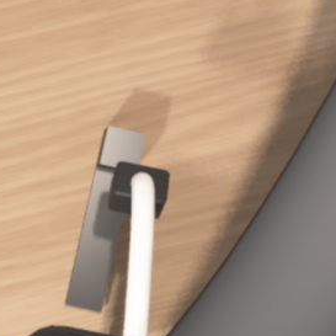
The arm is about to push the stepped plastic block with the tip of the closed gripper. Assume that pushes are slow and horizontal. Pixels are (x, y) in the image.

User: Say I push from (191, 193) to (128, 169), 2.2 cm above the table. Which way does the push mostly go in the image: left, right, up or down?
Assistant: left

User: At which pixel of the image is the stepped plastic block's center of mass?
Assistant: (109, 195)

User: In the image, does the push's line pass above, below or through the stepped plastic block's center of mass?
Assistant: Above it

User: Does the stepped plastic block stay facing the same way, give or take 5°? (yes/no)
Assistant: no
